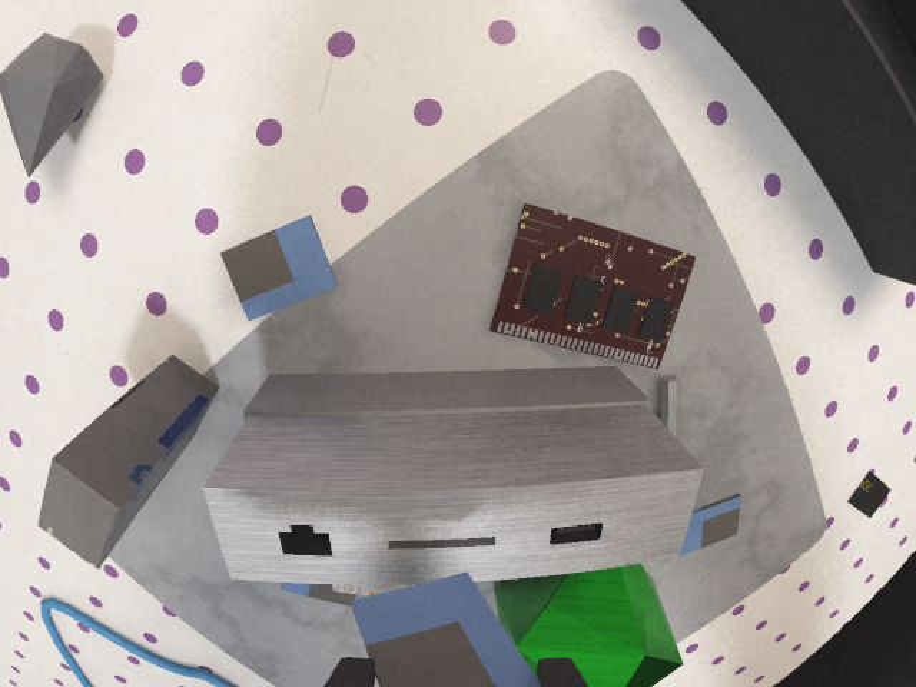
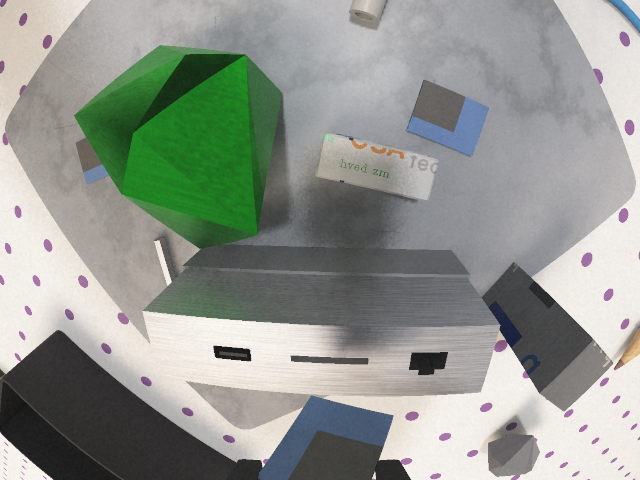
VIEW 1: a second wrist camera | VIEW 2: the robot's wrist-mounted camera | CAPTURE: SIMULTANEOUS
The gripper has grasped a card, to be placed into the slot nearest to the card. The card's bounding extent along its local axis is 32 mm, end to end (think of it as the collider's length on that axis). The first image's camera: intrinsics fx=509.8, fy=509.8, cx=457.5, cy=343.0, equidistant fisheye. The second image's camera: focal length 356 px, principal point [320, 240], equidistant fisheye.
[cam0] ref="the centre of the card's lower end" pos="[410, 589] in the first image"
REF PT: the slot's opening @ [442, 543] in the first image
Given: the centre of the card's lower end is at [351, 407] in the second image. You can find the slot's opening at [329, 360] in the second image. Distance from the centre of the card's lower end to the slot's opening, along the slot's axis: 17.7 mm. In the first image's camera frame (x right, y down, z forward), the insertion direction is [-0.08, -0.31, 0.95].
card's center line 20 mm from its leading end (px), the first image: [447, 664]
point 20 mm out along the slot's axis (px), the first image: [447, 607]
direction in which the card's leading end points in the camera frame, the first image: [-0.38, -0.29, 0.88]
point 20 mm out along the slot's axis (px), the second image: [325, 404]
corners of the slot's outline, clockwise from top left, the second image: [290, 355], [368, 358], [368, 364], [290, 361]
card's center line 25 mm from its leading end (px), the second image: [317, 475]
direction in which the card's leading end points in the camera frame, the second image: [0.37, -0.29, 0.88]
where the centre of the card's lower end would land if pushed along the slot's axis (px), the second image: [351, 369]
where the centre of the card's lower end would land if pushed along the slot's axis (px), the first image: [410, 533]
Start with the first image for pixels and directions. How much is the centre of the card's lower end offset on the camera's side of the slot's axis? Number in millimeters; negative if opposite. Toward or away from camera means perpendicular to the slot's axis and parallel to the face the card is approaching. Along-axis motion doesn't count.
3.3
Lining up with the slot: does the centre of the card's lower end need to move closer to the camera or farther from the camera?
farther
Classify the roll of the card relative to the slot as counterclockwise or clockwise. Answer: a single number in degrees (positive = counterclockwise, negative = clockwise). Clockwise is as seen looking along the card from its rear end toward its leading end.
0
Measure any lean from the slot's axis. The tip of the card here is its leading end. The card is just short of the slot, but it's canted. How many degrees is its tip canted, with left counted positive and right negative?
+18°
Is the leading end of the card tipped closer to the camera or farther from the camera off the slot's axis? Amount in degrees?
0°
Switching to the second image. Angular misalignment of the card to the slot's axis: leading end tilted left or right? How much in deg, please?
right, 18°
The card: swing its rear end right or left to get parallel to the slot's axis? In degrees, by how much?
right, 18°
